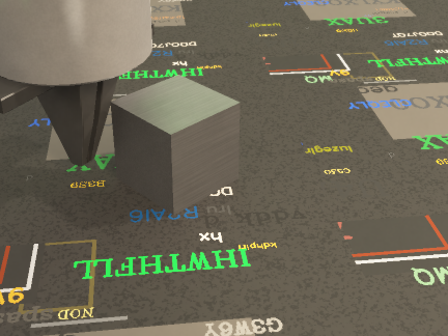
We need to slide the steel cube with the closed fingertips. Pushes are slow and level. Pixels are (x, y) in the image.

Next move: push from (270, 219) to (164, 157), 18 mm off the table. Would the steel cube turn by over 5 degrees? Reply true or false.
true
